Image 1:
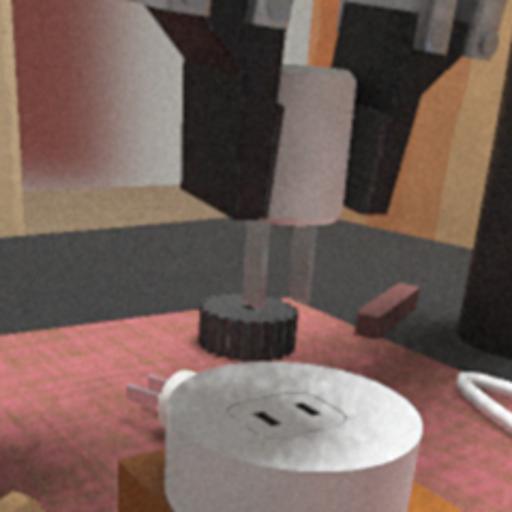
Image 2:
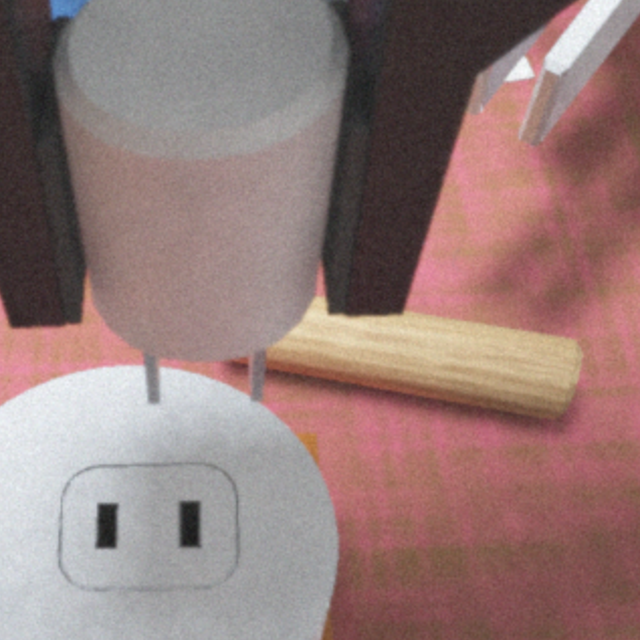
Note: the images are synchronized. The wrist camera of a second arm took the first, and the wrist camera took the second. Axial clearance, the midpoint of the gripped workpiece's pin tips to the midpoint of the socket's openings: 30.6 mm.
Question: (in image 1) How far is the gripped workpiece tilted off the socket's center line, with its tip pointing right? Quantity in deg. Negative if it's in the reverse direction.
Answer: 1

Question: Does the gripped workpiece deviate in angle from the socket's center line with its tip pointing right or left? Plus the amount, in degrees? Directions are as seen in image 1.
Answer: Right, 1°

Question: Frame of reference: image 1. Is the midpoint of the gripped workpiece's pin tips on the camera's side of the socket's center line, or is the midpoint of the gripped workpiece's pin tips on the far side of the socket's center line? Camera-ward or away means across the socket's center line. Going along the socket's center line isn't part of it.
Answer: Camera's side

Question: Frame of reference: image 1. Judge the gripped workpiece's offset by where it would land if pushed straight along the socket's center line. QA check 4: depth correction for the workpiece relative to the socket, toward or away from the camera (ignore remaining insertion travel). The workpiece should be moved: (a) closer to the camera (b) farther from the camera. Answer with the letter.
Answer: b

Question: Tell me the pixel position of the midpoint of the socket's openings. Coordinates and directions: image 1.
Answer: (287, 413)

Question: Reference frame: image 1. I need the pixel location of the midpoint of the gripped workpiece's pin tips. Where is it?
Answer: (276, 302)

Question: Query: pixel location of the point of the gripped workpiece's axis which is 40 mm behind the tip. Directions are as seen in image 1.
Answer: (291, 109)

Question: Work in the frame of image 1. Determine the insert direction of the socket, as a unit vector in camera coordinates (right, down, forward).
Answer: [-0.08, 0.91, 0.40]

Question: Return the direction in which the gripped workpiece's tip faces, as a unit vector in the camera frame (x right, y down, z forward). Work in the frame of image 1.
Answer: [-0.07, 0.92, 0.38]

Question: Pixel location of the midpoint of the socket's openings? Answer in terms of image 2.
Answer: (148, 524)

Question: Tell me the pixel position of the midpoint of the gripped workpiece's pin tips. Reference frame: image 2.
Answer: (204, 384)

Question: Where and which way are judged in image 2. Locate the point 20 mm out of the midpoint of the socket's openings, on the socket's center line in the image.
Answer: (138, 453)

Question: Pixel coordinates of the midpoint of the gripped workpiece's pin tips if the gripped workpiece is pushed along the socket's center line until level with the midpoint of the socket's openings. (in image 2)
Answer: (207, 505)

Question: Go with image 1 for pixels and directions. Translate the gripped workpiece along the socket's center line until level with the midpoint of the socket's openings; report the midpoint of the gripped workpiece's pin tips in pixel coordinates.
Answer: (265, 425)
